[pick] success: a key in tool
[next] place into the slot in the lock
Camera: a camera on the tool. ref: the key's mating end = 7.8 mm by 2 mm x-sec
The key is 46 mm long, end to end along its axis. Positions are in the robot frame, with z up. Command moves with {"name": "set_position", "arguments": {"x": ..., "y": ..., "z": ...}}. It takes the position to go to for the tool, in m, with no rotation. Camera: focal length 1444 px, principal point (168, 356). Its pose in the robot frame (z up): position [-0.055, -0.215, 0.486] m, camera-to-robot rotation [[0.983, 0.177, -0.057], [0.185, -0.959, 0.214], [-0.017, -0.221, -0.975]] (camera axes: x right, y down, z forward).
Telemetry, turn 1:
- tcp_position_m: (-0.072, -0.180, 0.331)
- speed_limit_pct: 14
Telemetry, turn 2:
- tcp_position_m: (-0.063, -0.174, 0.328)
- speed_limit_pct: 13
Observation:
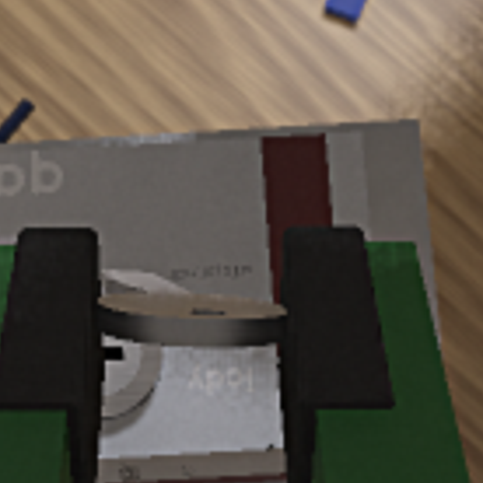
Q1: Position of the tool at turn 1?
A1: (-0.072, -0.180, 0.331)
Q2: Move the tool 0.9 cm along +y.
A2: {"name": "set_position", "arguments": {"x": -0.063, "y": -0.165, "z": 0.328}}
